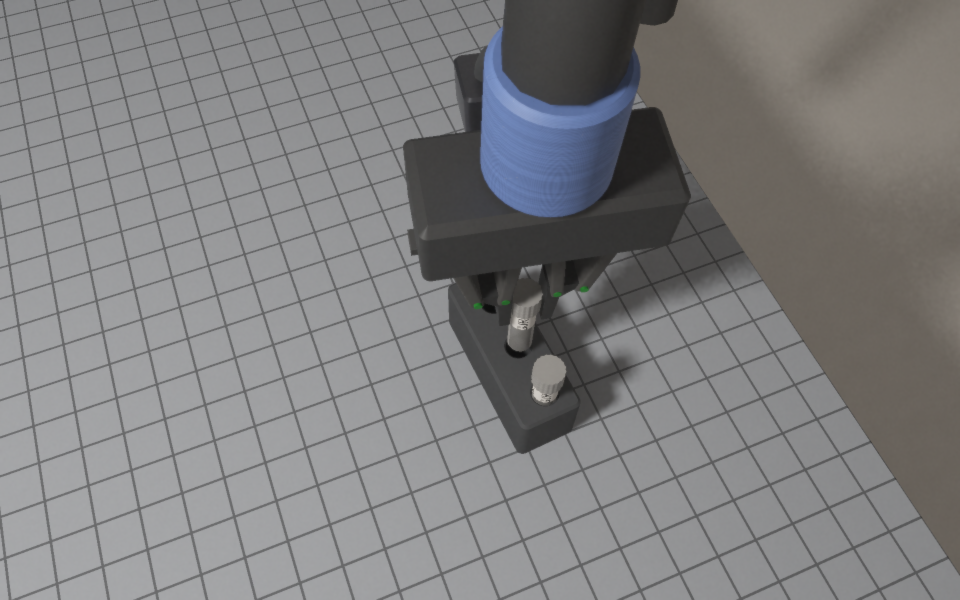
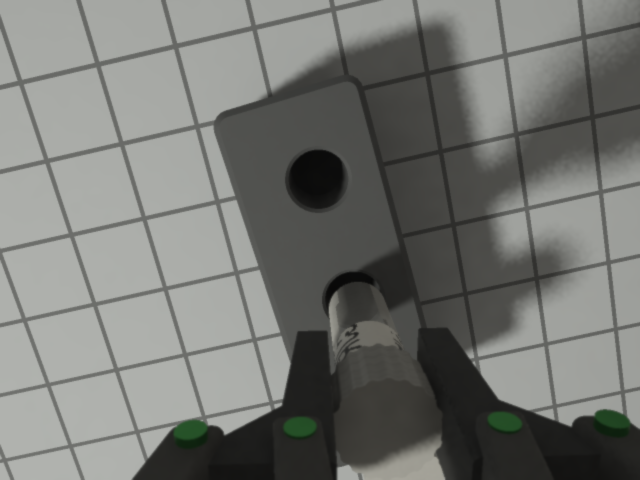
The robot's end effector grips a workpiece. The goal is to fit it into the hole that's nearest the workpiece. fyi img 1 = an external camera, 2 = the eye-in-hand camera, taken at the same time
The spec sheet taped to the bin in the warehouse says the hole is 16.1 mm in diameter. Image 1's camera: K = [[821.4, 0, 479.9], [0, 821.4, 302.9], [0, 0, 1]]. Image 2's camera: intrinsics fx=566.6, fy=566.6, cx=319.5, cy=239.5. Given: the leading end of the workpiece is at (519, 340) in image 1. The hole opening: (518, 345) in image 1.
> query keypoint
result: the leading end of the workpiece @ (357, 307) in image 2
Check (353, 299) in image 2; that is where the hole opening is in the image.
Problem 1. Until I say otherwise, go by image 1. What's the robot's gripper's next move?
It's lined up and straight, so push it straight in.
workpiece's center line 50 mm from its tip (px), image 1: (524, 300)
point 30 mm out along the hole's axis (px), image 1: (521, 323)
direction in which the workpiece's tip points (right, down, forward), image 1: [-0.02, 0.49, 0.87]
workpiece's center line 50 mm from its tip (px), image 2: (380, 401)
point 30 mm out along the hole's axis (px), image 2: (364, 342)
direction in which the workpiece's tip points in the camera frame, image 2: [-0.02, -0.23, 0.97]
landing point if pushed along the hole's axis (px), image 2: (355, 299)
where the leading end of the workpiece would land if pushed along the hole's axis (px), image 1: (519, 345)
